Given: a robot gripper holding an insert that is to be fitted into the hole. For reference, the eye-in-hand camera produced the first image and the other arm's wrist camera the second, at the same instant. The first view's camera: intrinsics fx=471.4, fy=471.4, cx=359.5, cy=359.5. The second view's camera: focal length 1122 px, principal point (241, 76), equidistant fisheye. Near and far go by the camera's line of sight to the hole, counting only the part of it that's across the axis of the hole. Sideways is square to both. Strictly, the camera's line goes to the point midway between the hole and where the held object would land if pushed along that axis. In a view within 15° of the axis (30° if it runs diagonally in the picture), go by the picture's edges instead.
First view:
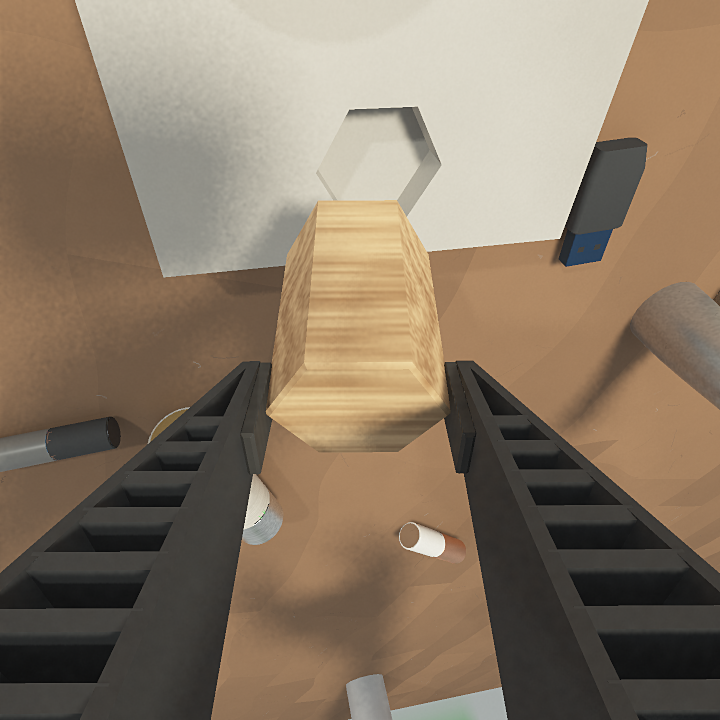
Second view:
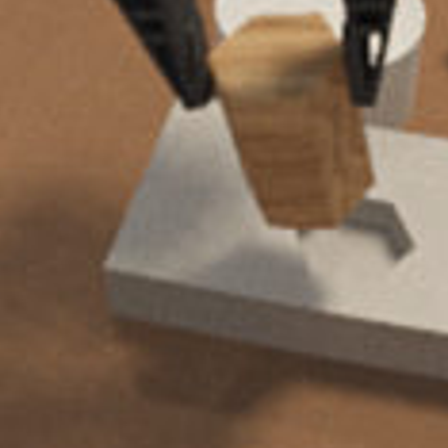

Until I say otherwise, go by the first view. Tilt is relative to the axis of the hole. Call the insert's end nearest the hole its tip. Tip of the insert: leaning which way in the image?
Right

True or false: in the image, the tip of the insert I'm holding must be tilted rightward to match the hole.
False

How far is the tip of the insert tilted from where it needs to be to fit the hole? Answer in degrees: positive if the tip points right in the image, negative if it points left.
+14°

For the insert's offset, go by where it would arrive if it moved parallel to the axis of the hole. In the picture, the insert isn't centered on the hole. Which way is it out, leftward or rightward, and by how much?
Leftward, 11.0 mm

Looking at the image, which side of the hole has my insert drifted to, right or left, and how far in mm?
Left, 11.0 mm

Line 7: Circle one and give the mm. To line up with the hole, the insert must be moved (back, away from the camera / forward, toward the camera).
Forward, toward the camera, 2.0 mm

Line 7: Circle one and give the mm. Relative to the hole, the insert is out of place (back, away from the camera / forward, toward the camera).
Back, away from the camera, 2.0 mm

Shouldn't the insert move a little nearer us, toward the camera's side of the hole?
Yes

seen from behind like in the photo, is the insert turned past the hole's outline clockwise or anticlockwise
anticlockwise

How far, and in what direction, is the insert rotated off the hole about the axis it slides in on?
2 degrees counterclockwise

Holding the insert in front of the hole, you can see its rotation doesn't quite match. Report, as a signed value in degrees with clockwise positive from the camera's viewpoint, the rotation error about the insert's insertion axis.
-2 degrees
